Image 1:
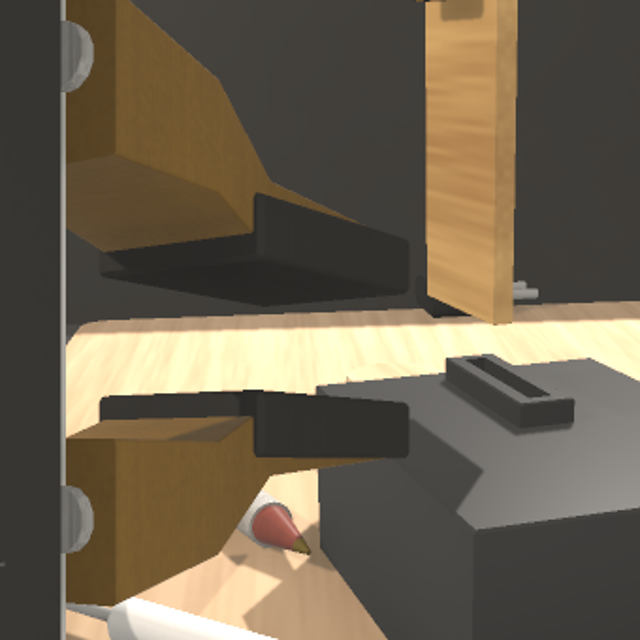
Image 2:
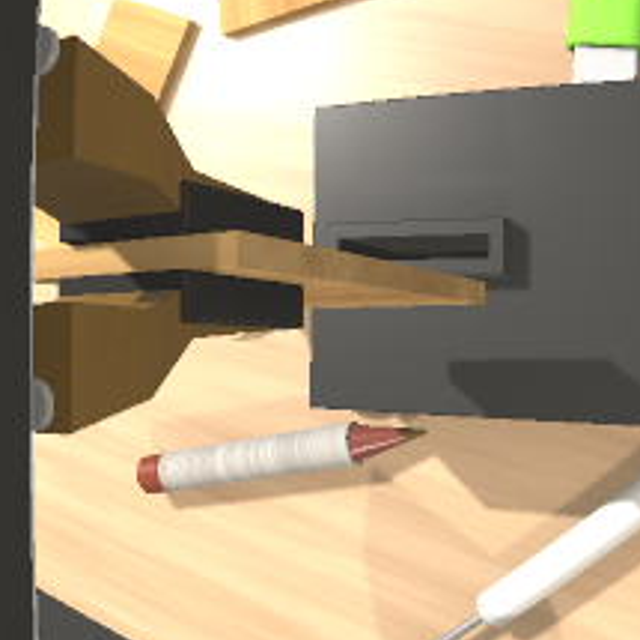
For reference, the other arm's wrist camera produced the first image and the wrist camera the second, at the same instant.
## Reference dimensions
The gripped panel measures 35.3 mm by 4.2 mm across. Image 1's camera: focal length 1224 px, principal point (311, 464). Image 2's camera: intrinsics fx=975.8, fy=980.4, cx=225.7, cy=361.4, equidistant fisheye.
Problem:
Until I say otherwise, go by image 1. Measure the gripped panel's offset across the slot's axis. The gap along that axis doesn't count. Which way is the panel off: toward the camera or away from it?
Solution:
Toward the camera, 9.8 mm.
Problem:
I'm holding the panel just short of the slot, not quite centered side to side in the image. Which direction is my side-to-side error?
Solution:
Leftward.
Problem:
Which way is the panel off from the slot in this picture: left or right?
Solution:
left
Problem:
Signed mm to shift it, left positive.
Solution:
-8.5 mm
